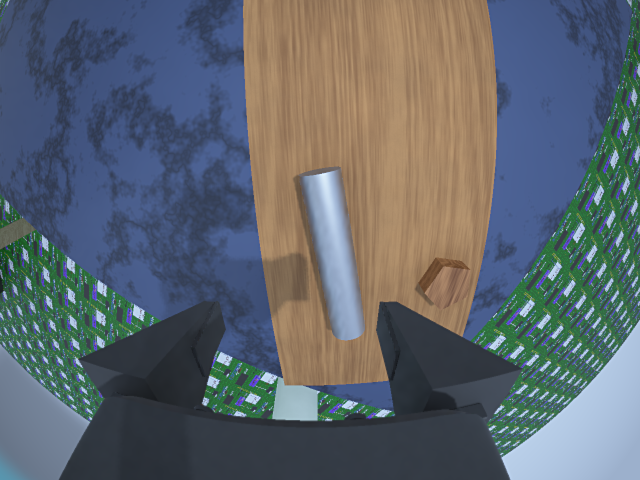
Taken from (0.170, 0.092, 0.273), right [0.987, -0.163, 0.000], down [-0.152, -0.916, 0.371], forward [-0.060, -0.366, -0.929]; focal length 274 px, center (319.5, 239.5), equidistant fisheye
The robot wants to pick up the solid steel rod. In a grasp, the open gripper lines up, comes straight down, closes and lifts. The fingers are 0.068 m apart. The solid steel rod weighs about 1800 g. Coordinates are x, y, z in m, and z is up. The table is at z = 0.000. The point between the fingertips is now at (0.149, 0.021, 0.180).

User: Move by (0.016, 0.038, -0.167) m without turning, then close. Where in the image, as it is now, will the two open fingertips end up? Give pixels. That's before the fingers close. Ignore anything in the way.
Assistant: (284, 170) and (356, 170)

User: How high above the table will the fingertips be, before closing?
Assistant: 0.013 m

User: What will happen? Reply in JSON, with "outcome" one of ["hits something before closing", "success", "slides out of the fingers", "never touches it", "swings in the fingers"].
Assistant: {"outcome": "swings in the fingers"}

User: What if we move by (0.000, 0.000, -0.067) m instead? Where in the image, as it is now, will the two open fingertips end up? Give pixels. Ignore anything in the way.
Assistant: (254, 252) and (358, 251)

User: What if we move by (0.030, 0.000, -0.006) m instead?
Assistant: (289, 301) and (438, 296)

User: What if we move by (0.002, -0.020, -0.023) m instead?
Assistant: (249, 319) and (374, 318)
